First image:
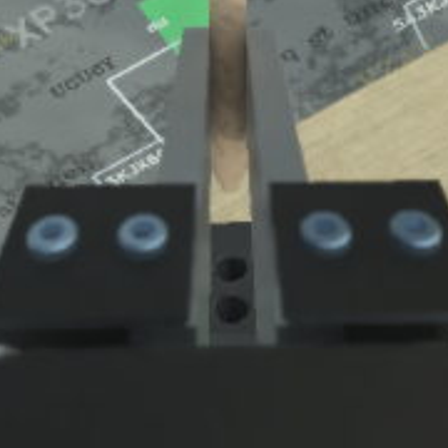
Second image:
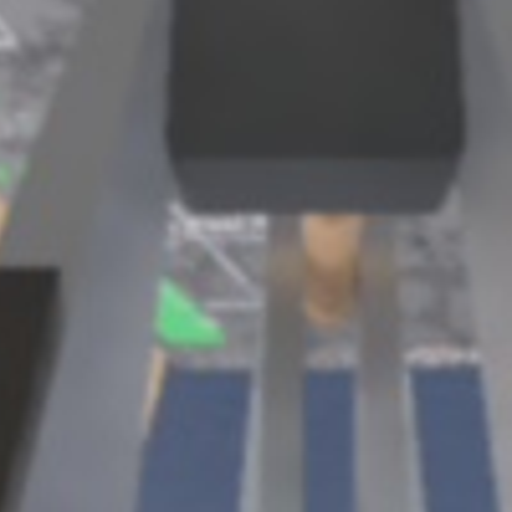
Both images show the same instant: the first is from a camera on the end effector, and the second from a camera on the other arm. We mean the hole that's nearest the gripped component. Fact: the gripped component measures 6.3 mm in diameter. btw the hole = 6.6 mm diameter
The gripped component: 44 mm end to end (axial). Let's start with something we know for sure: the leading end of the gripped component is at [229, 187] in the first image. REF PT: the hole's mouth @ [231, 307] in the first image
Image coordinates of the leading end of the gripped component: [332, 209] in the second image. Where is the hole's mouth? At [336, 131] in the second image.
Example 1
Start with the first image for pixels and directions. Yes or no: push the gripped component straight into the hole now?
Yes. It's lined up and straight, so push it straight in.
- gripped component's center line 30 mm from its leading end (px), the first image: [227, 39]
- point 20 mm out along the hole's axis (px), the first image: [230, 221]
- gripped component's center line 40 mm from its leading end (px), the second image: [328, 291]
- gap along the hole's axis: 27.5 mm
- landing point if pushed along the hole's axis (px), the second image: [336, 131]
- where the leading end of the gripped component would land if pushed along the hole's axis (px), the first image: [231, 307]
